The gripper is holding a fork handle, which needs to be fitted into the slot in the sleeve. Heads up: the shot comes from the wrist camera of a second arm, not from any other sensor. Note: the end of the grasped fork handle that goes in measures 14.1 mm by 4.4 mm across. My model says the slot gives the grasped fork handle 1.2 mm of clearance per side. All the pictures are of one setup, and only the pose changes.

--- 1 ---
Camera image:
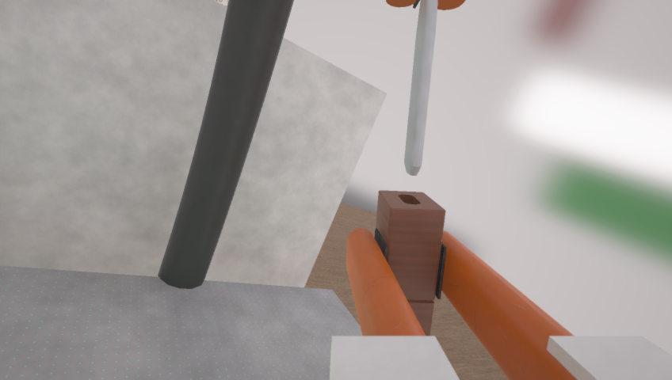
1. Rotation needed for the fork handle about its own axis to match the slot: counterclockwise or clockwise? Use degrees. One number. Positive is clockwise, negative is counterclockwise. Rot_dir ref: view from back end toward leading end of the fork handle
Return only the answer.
0.0
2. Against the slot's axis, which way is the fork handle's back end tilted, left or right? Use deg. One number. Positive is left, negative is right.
0.0
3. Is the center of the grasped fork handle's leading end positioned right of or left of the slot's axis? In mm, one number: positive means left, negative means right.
0.0
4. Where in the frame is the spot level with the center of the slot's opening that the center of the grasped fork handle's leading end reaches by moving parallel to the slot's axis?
(408, 199)

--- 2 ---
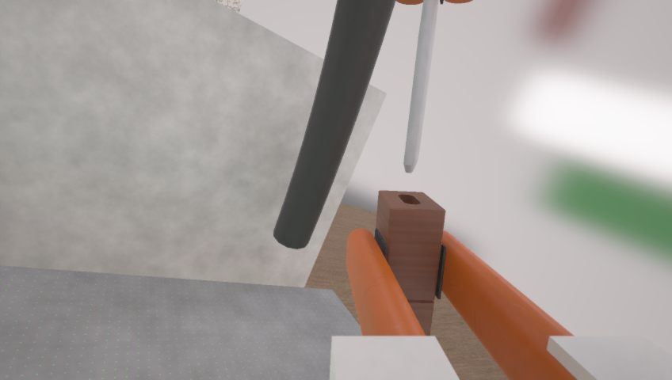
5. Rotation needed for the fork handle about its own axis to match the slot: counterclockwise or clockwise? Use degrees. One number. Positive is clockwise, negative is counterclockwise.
-22.9
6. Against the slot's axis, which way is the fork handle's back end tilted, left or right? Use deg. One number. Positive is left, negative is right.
-1.4
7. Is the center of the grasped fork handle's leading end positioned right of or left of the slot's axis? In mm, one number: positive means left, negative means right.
0.7
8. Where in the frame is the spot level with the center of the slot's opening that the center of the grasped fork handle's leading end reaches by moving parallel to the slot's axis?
(407, 195)

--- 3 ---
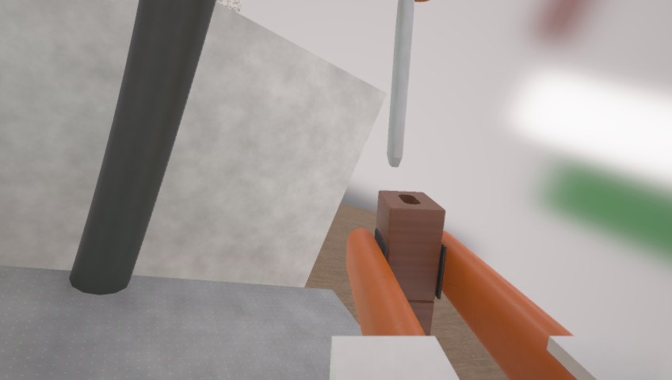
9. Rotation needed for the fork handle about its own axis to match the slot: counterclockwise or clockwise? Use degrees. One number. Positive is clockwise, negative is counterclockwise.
-0.8
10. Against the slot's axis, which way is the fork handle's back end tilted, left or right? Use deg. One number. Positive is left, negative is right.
0.8
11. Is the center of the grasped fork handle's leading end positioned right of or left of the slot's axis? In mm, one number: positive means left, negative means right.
7.2
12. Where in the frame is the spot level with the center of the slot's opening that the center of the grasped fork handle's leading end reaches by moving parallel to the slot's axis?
(390, 198)

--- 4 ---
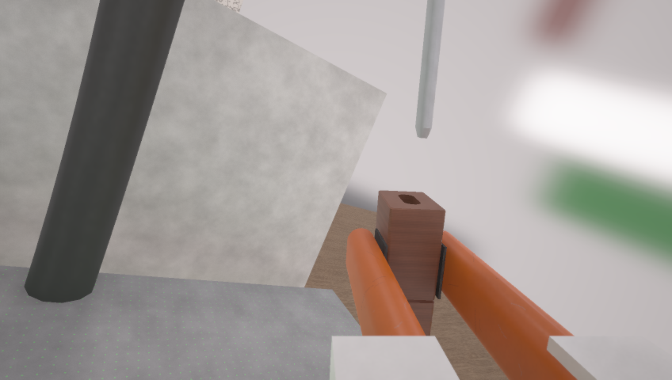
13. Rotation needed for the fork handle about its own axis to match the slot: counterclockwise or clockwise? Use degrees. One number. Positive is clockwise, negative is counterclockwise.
-4.0
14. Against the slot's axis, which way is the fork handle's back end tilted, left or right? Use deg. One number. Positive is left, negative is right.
0.2
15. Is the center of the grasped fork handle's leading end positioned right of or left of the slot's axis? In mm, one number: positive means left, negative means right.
-2.7
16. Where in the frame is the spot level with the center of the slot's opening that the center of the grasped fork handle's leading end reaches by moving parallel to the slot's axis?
(415, 197)

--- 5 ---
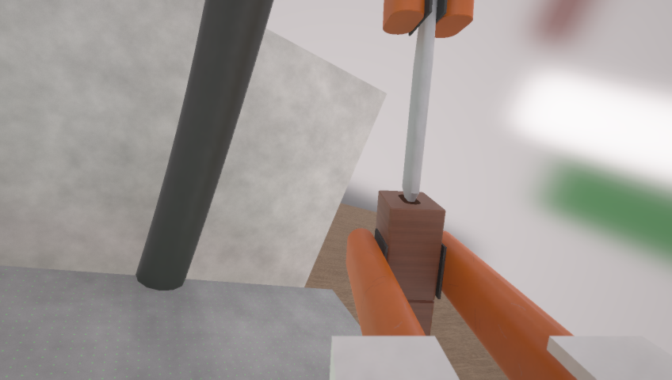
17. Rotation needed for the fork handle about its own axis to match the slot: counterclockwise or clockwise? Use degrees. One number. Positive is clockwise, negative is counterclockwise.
0.0
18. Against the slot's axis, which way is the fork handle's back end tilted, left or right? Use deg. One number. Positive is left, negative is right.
0.0
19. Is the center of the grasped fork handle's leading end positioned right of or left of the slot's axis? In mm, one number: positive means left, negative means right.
-0.2
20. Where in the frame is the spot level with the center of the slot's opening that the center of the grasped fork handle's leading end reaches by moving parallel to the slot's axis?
(409, 199)

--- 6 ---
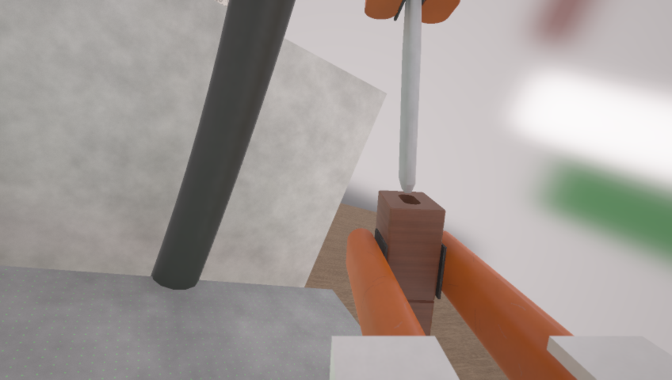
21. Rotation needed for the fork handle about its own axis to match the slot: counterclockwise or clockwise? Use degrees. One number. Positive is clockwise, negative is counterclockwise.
-0.9
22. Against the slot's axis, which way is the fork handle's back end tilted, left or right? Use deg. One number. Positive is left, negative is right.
3.3
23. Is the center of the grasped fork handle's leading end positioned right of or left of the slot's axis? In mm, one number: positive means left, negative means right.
1.3
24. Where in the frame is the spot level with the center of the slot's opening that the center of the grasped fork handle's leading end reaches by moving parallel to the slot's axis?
(405, 200)
